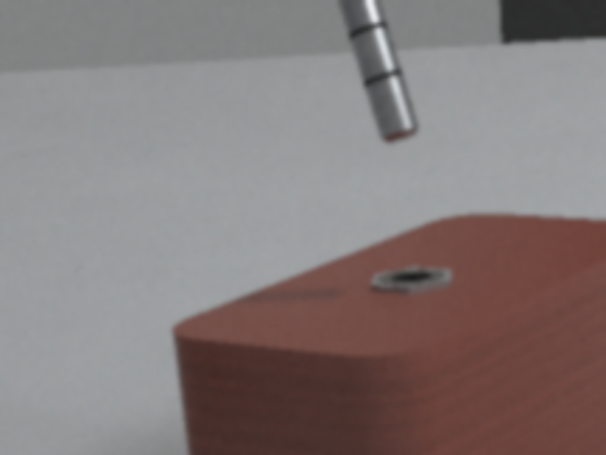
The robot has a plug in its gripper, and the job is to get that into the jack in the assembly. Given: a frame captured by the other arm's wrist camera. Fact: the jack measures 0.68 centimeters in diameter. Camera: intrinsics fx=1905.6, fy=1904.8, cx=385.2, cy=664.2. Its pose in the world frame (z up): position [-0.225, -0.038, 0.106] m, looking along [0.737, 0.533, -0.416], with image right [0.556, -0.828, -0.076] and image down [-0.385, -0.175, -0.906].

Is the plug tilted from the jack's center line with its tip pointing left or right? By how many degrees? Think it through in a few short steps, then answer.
Tip at (401, 139)
20 mm back along its center line: (362, 12)
If it were straight, that would be at (392, 4)
The difference has a component of 30.7 px left
At about 6.54 px/mm, that's 30.7 / 6.54 = 4.7 mm
Its back end leans asin(4.7 / 20) = 14° that way, so its tip points right
=> 14 deg right
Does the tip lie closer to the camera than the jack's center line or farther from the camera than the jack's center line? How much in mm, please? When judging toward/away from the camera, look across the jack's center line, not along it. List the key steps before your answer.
Tip at (401, 139), jack at (411, 277)
Gap along the axis ≈ 21.5 mm
Pushed straight in, it lands at (411, 275)
Its miss has a component of 1.2 px farther from the camera
Scale that way ≈ 1.45 px/mm
Offset = 1.2 / 1.45 = 0.8 mm
=> 0.8 mm farther
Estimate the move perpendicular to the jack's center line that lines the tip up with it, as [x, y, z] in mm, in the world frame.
[-0.7, -0.4, 0.0]
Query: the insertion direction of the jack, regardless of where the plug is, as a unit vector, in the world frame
[0.00, 0.00, -1.00]
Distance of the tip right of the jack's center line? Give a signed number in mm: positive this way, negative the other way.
0.0
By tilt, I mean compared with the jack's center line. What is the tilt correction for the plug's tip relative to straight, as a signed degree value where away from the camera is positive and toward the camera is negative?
+15°
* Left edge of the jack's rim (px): (390, 278)
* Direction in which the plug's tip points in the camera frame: [0.31, 0.94, 0.15]
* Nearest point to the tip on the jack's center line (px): (401, 140)
